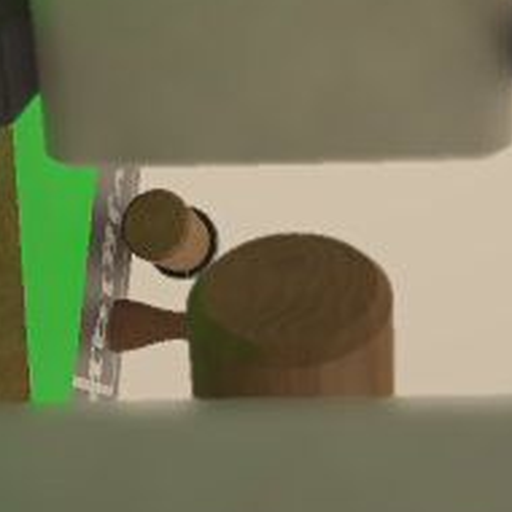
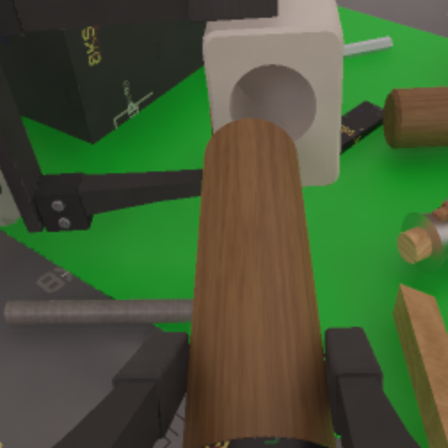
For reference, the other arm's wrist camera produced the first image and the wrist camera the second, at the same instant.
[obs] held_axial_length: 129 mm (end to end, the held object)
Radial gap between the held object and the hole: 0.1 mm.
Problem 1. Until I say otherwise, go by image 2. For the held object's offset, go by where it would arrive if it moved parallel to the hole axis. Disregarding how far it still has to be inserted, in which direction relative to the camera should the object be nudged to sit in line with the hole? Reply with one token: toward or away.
toward
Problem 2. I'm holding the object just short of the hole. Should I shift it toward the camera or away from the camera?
I should shift it toward the camera.
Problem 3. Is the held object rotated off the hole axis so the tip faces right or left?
left
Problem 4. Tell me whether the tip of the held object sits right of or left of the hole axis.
left
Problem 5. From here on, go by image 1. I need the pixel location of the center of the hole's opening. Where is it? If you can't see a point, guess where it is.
(313, 101)
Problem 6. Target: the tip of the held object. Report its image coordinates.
(289, 282)
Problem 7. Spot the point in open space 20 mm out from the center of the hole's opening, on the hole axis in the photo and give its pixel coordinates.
(318, 236)
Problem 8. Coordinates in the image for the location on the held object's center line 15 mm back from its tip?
(293, 379)
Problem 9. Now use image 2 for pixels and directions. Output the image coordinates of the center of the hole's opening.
(272, 107)
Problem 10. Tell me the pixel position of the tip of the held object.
(251, 157)
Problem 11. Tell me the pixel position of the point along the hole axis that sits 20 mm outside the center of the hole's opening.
(272, 140)
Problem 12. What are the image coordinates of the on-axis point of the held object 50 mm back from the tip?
(254, 271)
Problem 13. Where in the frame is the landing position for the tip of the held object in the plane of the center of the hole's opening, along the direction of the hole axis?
(253, 119)
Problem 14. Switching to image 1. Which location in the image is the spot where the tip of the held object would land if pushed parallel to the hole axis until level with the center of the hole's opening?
(282, 121)
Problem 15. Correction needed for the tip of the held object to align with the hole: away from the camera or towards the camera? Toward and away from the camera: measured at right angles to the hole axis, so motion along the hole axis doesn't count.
away
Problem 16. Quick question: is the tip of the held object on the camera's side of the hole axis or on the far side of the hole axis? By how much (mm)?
camera's side, 6.4 mm
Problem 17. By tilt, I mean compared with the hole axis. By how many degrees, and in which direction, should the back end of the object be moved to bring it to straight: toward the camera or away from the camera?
2.5°, toward the camera
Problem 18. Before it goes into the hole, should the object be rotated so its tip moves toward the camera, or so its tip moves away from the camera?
It should be rotated so its tip moves away from the camera.
